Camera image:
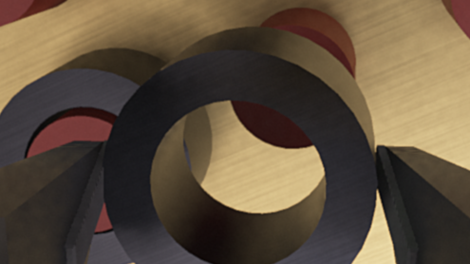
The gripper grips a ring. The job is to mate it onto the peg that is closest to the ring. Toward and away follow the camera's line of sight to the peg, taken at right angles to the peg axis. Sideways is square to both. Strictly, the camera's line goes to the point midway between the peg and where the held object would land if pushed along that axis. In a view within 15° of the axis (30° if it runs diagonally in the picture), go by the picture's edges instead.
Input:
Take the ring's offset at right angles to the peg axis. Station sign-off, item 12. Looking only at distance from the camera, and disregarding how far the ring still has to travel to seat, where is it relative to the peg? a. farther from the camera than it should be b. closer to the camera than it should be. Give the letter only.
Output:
a
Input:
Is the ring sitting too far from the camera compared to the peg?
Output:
Yes
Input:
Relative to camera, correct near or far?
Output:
Near
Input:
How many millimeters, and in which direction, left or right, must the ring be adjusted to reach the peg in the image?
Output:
2.0 mm, right
